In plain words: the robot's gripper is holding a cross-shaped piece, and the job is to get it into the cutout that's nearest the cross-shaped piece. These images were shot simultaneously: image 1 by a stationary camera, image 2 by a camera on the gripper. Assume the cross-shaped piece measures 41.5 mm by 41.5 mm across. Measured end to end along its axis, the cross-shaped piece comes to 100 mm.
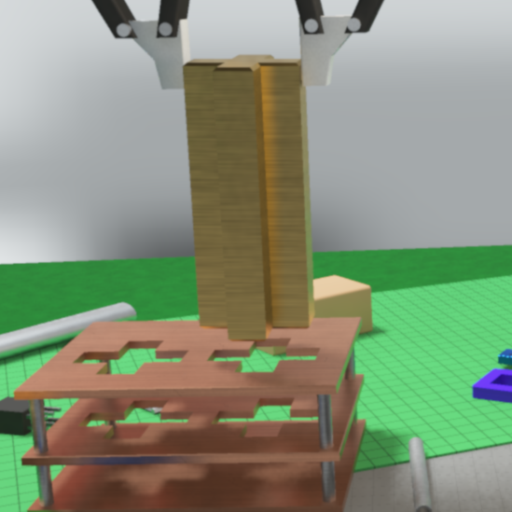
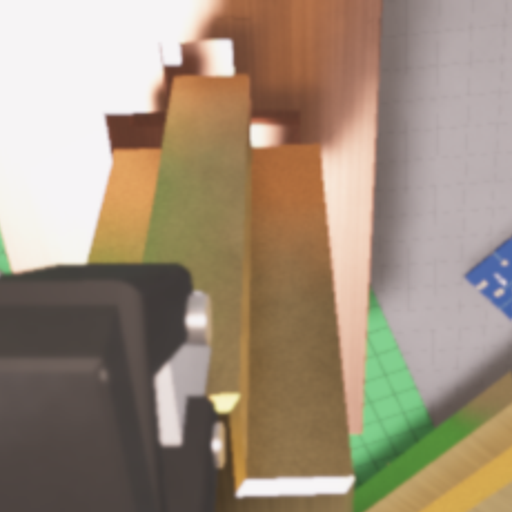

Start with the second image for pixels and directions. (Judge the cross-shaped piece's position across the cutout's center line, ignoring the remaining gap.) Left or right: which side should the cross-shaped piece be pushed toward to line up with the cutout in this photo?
left

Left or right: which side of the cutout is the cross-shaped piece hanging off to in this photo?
right

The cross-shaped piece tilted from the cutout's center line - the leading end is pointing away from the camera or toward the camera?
away
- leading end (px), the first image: x=258, y=323
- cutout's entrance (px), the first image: x=264, y=354
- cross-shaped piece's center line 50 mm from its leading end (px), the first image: x=251, y=196
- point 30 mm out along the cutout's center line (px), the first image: x=259, y=279
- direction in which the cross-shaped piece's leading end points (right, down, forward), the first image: [0.00, 0.96, 0.27]
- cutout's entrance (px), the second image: x=204, y=144
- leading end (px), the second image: x=220, y=178
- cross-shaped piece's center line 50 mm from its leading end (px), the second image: x=210, y=314
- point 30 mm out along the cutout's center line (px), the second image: x=189, y=215
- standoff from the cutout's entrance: 13.9 mm
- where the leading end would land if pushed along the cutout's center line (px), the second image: x=225, y=147
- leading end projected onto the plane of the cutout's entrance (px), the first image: x=260, y=358

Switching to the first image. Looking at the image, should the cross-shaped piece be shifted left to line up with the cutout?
No

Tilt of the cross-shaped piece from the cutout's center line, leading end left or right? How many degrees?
left, 1 deg
